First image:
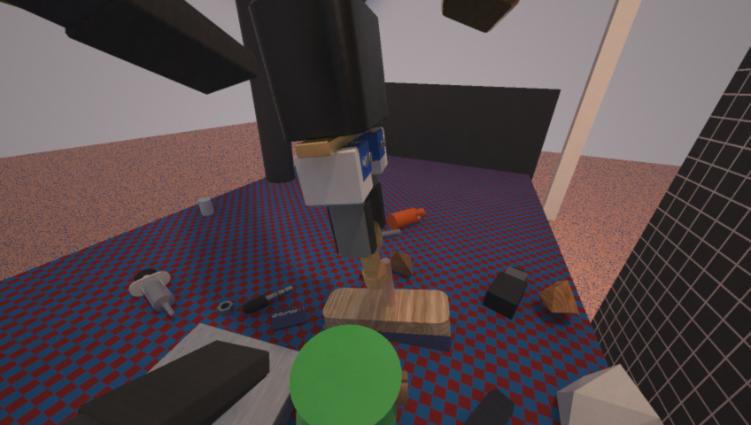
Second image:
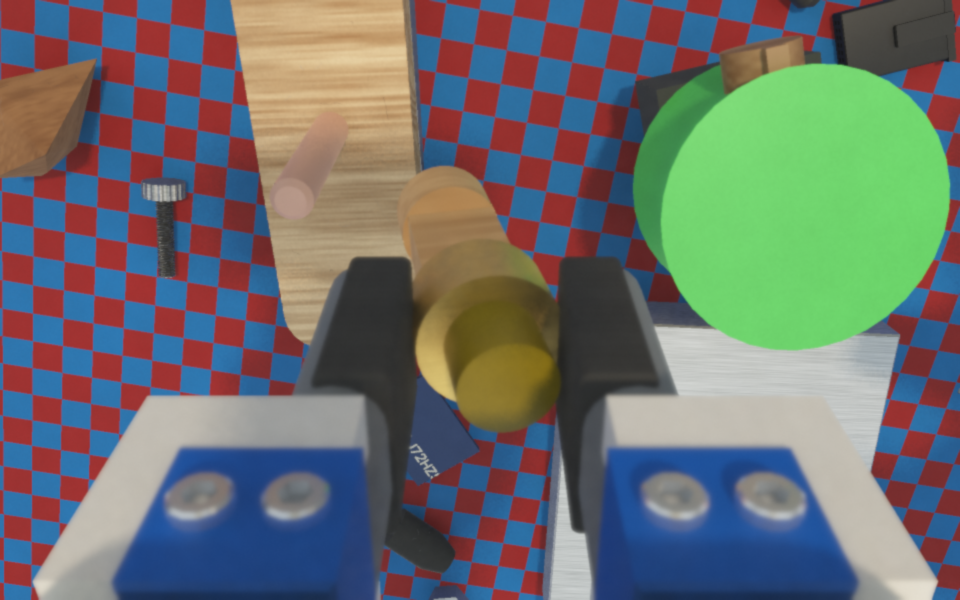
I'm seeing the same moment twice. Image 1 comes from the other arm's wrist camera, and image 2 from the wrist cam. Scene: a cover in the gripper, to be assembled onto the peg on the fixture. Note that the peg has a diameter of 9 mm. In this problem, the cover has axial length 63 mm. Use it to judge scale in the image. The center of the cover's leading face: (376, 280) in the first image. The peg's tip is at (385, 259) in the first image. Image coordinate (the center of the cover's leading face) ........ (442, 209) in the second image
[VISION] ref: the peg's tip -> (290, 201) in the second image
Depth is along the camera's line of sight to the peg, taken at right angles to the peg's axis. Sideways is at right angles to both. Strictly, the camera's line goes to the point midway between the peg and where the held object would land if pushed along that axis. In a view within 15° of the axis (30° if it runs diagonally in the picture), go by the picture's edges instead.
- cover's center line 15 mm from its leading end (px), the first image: (373, 267)
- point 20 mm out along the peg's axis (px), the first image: (382, 240)
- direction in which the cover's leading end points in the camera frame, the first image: [0.18, 0.80, 0.57]
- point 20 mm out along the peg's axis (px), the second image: (267, 242)
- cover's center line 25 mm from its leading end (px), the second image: (462, 264)
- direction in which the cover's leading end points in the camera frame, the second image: [-0.19, -0.47, 0.86]
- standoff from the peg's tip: 3 mm
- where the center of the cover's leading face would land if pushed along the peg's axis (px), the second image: (443, 203)
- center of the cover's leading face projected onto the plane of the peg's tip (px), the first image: (377, 283)
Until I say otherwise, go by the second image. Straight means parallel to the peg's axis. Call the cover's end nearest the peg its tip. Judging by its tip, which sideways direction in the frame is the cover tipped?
Left
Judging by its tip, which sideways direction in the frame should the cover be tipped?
Right
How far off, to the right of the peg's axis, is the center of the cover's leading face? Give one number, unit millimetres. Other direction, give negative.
+29
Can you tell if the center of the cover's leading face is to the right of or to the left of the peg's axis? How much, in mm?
29 mm right
